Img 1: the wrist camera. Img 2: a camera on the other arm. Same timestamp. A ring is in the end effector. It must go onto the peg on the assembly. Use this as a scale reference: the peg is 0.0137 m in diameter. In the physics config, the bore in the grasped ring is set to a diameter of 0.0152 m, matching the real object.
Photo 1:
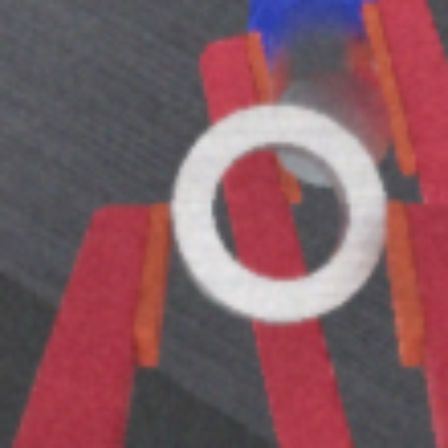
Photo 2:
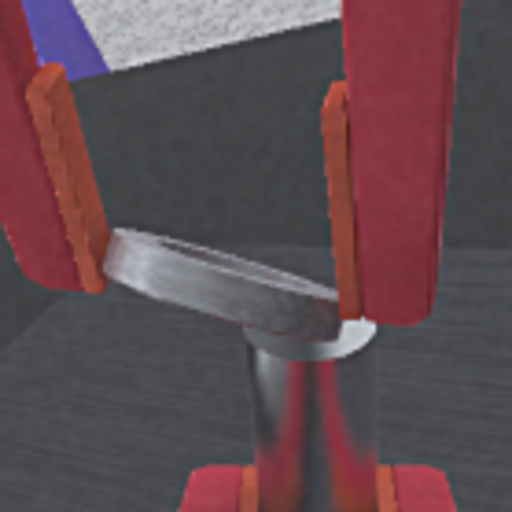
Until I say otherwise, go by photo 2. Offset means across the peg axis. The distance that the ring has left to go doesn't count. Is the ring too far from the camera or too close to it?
Too close to the camera, by 5.7 mm.

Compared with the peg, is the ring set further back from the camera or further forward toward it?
Further forward

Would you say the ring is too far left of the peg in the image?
Yes

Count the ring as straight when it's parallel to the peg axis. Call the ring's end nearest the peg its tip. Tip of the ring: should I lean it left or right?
Right.

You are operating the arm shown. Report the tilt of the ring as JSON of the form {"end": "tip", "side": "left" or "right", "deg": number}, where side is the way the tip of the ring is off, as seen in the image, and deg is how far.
{"end": "tip", "side": "left", "deg": 20}

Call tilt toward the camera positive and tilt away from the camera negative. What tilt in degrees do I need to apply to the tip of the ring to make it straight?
-26°
